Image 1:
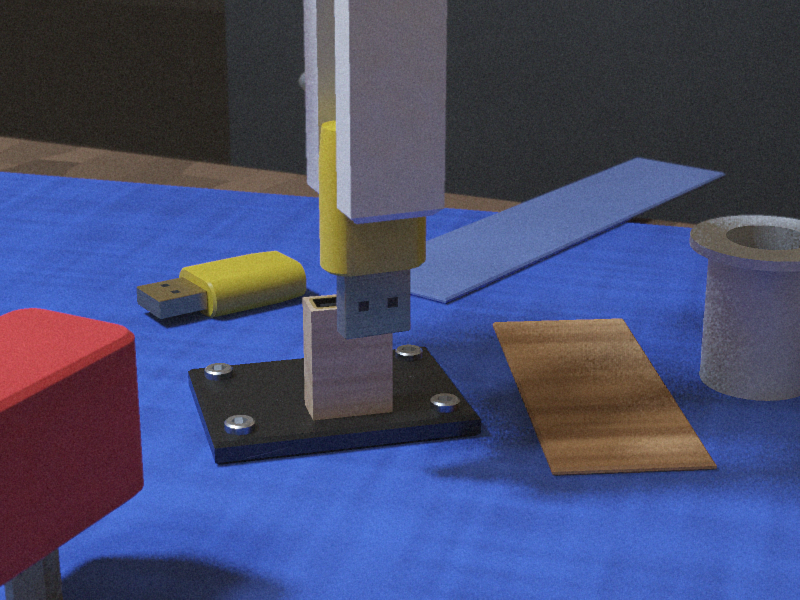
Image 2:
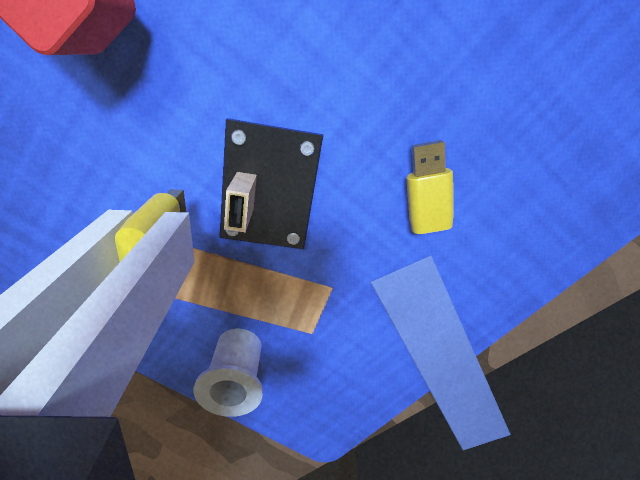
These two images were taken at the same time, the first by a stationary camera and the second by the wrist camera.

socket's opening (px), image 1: x=347, y=300
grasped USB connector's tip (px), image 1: x=373, y=331
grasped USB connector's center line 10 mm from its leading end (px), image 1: x=373, y=276
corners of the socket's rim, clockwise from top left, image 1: x=311, y=299, x=376, y=293, x=383, y=302, x=317, y=308
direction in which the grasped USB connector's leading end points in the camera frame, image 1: [0.00, 0.94, 0.34]
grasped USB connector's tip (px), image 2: x=179, y=205
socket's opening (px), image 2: x=236, y=211
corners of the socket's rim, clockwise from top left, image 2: x=230, y=194, x=244, y=196, x=241, y=228, x=228, y=226
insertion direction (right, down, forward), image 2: [-0.02, -0.45, 0.89]
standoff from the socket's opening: 1 mm
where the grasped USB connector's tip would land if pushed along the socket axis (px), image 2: x=180, y=204
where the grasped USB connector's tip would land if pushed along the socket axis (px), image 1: x=373, y=337
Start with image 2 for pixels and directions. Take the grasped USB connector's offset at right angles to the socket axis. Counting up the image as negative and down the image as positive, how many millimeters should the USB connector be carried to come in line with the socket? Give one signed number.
+3 mm
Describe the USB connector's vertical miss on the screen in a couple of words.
Too far up
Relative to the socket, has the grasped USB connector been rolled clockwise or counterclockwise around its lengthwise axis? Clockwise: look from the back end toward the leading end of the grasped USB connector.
counterclockwise
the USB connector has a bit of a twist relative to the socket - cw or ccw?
ccw
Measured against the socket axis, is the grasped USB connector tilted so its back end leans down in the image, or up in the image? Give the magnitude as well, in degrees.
0°
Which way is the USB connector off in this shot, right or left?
It's off to the left.
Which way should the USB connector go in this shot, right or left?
It should go right.
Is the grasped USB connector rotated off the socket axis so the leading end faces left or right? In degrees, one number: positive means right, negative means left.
0
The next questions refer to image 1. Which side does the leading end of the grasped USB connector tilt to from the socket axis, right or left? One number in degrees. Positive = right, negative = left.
0
